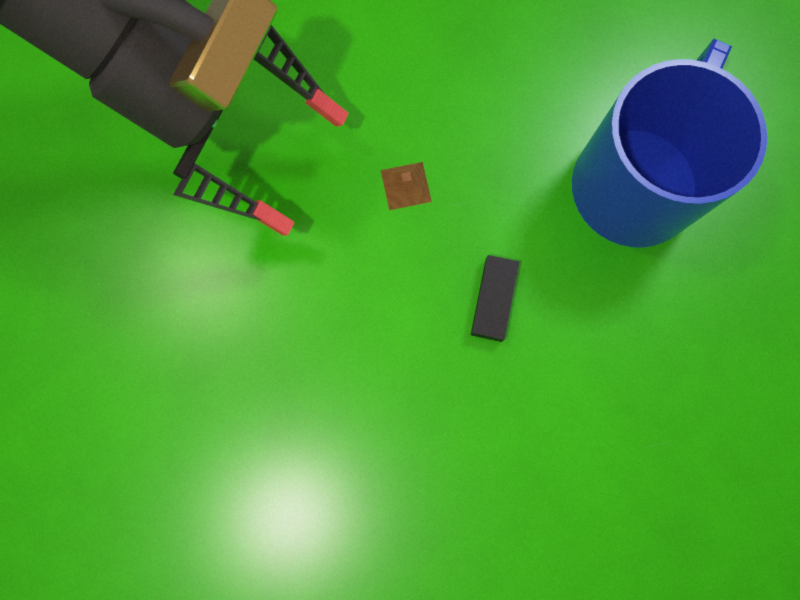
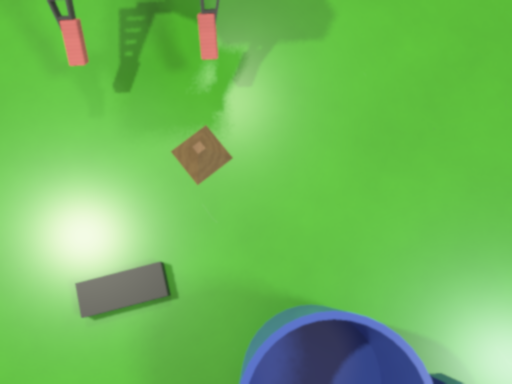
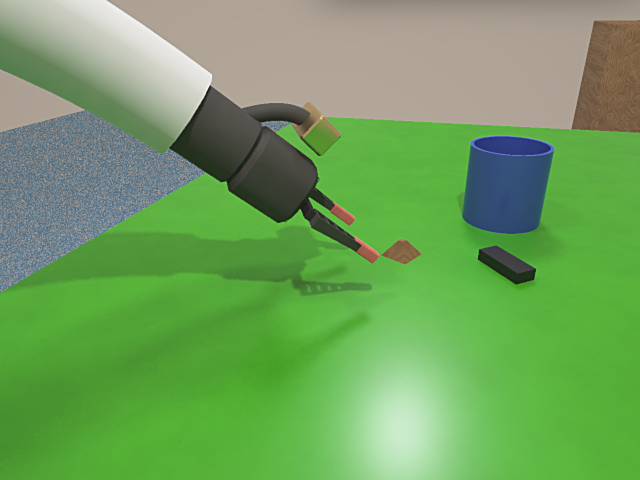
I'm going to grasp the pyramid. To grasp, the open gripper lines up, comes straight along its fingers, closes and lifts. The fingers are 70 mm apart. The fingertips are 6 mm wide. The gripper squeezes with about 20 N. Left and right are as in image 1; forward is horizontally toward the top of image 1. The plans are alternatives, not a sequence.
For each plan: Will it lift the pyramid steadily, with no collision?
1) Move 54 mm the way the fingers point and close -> No.
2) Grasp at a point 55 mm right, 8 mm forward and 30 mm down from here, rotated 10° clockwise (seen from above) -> No.
